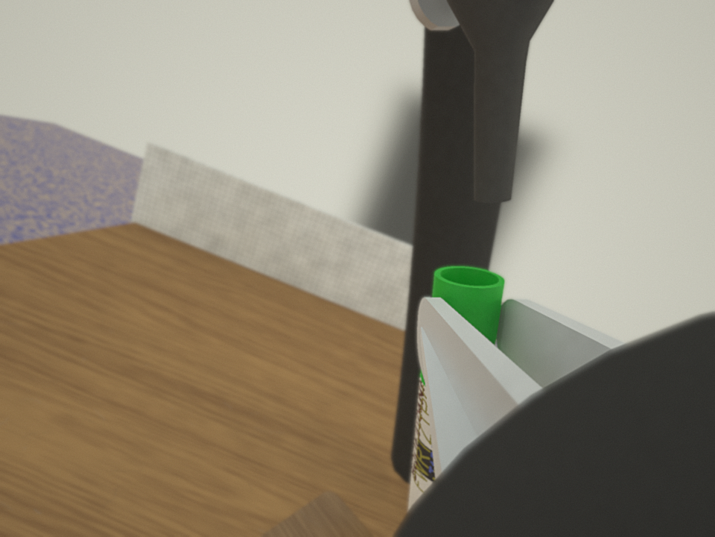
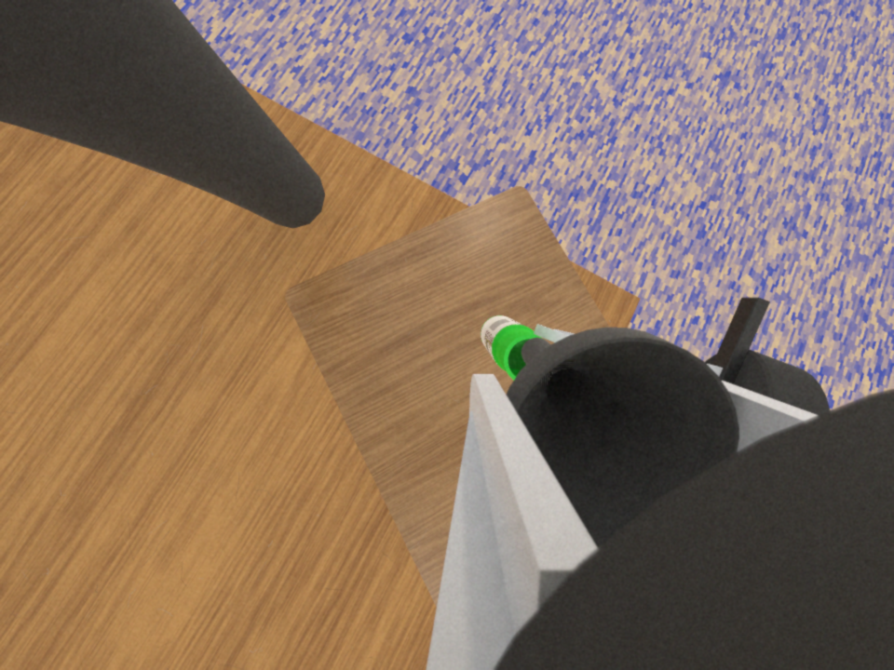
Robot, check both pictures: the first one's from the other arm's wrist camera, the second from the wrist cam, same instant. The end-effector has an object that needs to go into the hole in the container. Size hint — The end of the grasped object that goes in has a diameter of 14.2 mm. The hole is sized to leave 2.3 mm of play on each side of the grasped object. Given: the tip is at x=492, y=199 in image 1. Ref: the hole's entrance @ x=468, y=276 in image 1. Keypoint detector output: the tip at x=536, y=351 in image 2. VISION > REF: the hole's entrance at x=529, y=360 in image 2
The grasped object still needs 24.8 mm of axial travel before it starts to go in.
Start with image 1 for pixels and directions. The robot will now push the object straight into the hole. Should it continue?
No. Tilt the object's rear end 4 degrees to the right and 6 degrees away from the viewer, pivoting on its tip. Move the object 4.2 mm to the left and 6.1 mm toward the viewer. Then slide it straight in.
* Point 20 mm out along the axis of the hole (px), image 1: x=476, y=215
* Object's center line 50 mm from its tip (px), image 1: x=502, y=16
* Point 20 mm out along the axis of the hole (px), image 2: x=538, y=367
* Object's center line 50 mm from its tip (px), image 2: x=574, y=398
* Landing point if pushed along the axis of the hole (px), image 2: x=525, y=344
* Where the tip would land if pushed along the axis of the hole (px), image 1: x=482, y=272

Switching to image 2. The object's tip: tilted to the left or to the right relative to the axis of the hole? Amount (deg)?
Left, 1 degree
